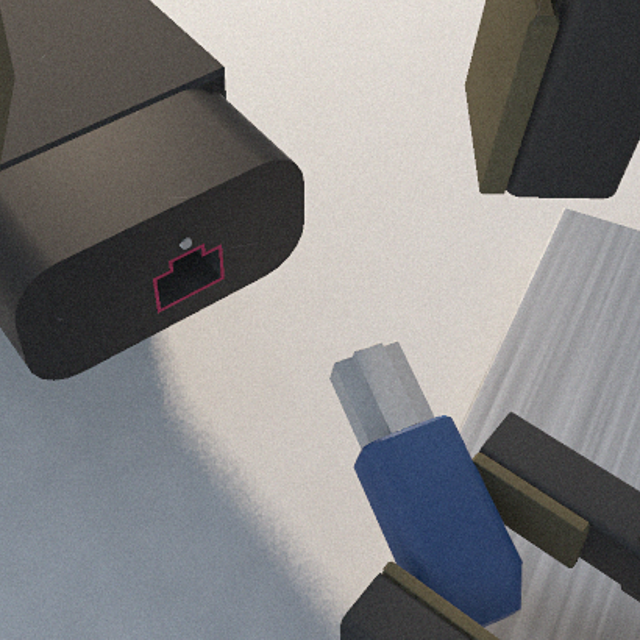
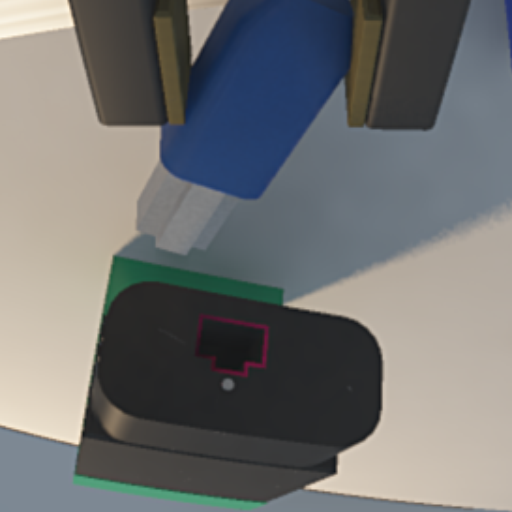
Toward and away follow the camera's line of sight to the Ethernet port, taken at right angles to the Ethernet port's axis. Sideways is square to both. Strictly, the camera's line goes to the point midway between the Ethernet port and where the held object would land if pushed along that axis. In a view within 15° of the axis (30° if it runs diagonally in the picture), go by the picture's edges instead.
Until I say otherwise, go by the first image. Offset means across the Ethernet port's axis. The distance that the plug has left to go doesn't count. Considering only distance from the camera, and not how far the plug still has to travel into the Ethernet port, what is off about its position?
It is too far from the camera
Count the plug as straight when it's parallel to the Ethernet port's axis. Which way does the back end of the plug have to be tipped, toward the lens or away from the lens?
Toward the lens
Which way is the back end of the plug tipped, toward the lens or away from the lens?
Away from the lens
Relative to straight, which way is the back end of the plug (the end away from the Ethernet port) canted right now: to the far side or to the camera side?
Far side
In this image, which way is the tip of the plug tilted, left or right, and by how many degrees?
Right, 18 degrees
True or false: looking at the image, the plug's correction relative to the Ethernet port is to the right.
False
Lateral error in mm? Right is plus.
12.2 mm
